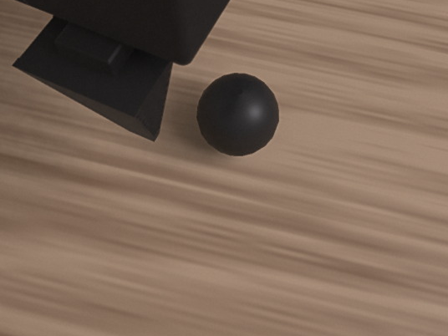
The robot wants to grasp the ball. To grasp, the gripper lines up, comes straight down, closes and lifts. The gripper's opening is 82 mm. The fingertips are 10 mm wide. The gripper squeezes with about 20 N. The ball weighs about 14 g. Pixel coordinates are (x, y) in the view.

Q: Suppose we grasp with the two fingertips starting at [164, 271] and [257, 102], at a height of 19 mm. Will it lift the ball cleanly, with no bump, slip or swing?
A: No.
